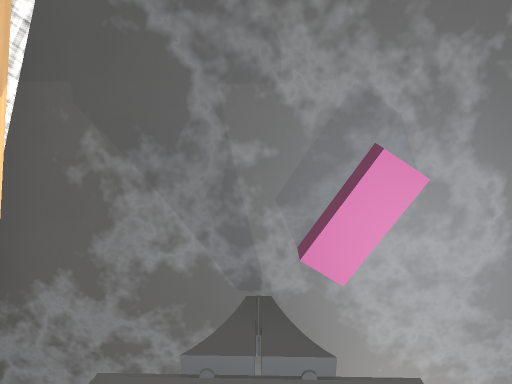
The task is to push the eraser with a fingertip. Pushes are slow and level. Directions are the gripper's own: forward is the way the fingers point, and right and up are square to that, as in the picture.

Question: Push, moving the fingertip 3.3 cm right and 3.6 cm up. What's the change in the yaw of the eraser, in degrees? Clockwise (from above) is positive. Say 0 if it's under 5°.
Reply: 0
